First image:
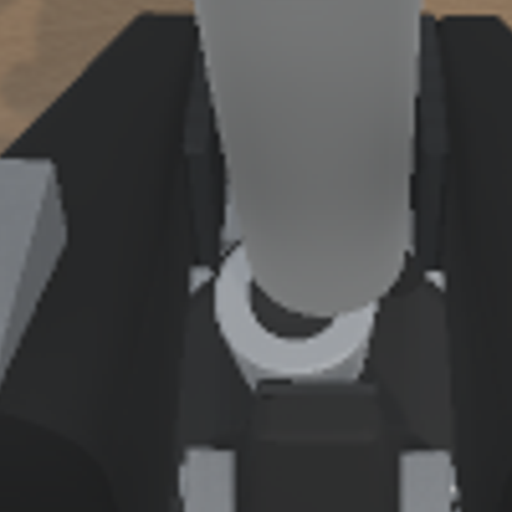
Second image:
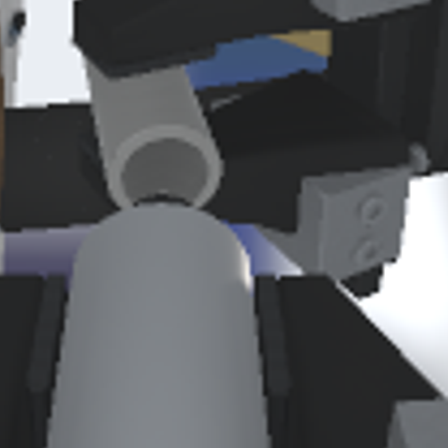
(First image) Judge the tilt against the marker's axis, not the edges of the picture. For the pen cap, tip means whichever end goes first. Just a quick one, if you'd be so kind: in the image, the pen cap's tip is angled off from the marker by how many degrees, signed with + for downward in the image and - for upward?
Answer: +10°

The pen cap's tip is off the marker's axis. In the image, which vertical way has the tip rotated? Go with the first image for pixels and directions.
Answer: Down

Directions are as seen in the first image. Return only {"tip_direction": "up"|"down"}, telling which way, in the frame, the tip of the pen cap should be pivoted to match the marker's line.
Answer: {"tip_direction": "up"}

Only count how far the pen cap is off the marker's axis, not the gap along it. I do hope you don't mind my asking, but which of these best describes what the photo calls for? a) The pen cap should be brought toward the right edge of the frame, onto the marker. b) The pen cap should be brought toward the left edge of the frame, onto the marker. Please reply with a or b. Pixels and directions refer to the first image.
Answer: b

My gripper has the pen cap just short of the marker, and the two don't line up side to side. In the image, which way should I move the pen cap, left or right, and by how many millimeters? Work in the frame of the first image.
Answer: Left, 3.3 mm

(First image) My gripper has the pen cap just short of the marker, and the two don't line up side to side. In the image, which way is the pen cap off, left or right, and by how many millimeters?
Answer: Right, 3.3 mm

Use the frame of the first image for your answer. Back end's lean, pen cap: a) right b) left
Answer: b

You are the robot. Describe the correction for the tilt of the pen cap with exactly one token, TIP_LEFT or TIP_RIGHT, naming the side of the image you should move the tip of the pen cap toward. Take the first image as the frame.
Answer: TIP_LEFT

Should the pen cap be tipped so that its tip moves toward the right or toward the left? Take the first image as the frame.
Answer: Its tip should move toward the left.
